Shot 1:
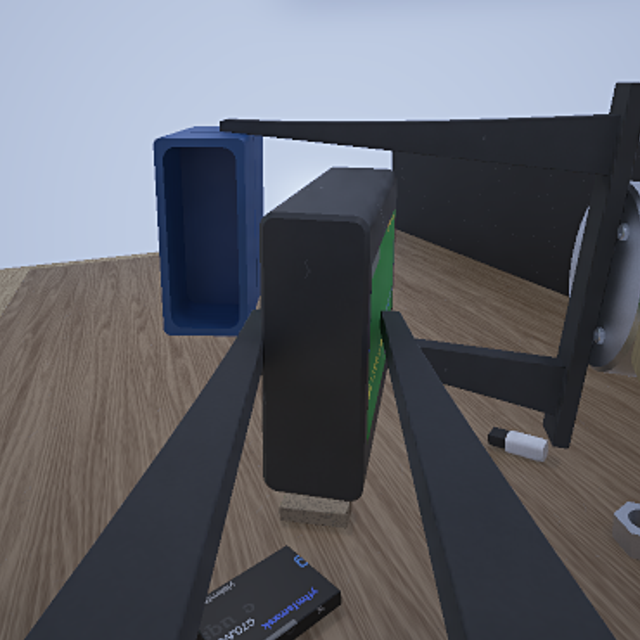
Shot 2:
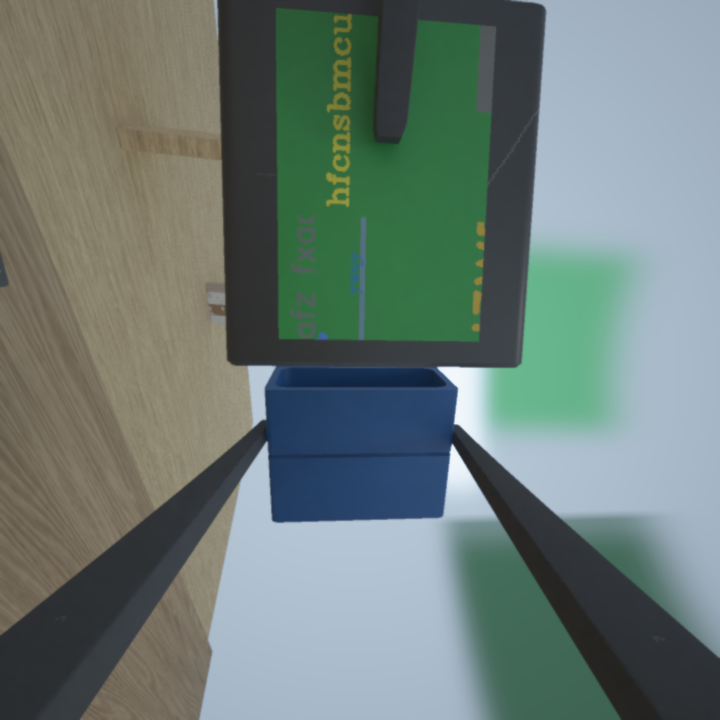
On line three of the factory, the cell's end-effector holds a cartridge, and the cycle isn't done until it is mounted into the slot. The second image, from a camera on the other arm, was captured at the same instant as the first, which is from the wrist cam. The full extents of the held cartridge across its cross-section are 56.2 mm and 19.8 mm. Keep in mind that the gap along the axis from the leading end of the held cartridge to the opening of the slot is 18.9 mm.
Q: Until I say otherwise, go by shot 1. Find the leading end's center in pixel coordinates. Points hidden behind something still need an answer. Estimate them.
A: [358, 266]

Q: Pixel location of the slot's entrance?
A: [202, 241]

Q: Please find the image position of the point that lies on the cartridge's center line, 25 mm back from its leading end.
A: [344, 296]

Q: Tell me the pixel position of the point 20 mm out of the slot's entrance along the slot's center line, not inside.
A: [187, 259]

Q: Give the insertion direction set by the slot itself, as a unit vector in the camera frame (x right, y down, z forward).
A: [0.01, -0.23, 0.97]

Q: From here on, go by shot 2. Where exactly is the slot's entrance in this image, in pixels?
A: [360, 376]

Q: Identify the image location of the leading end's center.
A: [373, 362]

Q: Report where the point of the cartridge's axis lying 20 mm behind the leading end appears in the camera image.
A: [375, 265]

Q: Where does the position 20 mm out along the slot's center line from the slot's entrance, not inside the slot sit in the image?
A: [362, 321]

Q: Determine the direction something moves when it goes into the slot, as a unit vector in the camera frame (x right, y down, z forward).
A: [-0.03, 0.96, 0.29]

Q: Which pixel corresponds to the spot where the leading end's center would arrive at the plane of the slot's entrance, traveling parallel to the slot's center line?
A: [370, 442]

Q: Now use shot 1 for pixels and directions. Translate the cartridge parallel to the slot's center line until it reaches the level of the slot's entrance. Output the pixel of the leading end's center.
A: [355, 248]

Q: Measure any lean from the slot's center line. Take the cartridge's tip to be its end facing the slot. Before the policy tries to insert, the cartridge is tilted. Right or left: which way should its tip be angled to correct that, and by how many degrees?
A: Left, 10.2 degrees

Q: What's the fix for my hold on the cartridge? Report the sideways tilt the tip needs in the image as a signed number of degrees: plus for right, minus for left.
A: -10.2°

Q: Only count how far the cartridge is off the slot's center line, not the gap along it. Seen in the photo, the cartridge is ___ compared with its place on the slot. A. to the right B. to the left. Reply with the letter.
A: A

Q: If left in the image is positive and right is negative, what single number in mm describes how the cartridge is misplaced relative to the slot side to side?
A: -46.6 mm

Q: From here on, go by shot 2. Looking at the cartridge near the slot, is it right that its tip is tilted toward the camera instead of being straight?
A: Yes

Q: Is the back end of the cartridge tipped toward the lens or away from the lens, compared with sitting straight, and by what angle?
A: Away from the lens, 10.6°

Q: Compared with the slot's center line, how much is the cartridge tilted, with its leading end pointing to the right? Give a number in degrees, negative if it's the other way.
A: 0.9

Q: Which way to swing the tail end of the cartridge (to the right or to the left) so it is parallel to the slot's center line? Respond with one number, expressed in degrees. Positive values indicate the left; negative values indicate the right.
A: -0.9
